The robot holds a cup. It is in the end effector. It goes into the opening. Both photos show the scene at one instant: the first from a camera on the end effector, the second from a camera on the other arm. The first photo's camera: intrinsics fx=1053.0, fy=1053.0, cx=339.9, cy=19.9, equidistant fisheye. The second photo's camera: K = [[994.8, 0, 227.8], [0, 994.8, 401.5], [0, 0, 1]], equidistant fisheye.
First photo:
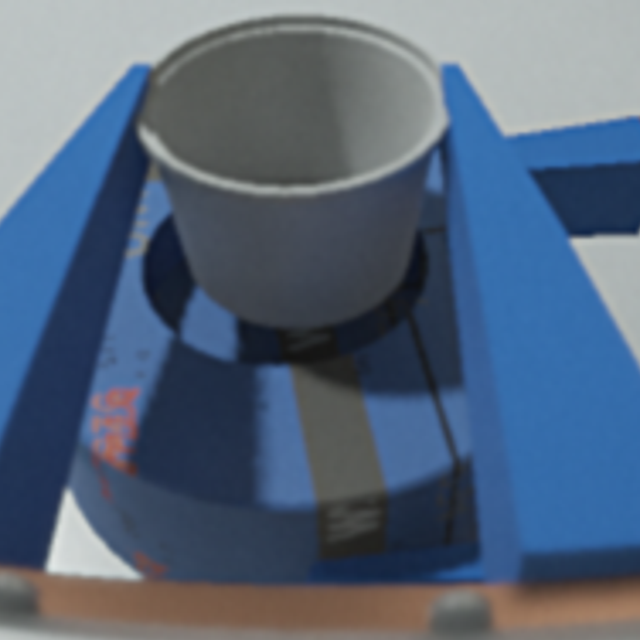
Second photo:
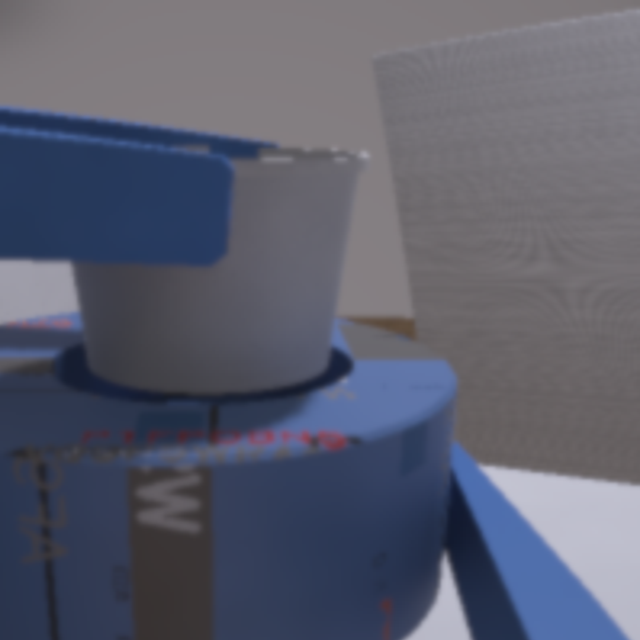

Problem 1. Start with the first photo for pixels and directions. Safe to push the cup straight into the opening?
Yes. It's lined up and straight, so guide it straight in.
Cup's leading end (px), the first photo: (299, 248)
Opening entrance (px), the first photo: (284, 258)
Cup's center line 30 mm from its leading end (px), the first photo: (292, 97)
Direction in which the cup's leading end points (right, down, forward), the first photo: [0.01, 0.87, 0.50]
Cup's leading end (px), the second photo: (208, 360)
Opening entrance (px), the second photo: (200, 360)
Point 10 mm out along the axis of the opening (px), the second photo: (200, 296)
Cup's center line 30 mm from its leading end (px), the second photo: (207, 160)
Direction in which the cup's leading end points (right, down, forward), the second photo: [0.00, 0.96, 0.29]
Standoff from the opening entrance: 0.7 mm
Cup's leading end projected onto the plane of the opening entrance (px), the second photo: (208, 364)
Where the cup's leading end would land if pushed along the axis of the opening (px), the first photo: (299, 252)
